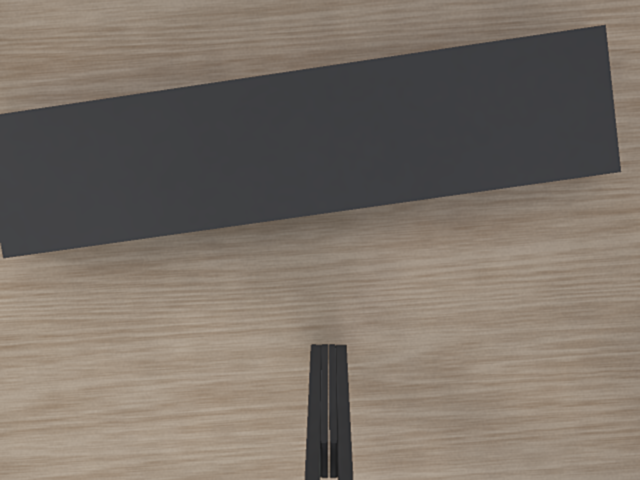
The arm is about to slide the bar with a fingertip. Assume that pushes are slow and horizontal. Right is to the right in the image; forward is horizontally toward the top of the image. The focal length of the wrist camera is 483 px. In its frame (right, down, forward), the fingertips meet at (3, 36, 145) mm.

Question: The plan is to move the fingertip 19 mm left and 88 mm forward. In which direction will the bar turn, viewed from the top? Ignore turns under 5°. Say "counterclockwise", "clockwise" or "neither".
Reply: clockwise
